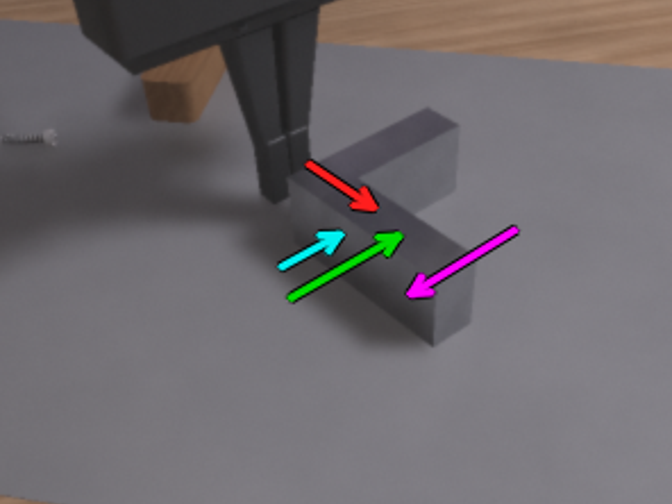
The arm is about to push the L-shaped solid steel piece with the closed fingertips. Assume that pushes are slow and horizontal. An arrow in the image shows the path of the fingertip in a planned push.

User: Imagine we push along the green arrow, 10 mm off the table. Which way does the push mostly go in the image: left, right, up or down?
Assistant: right

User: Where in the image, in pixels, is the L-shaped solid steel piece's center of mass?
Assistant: [384, 218]

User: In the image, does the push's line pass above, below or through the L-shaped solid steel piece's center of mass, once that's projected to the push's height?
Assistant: Below it

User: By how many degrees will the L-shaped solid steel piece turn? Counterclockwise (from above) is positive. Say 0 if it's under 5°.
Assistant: 12
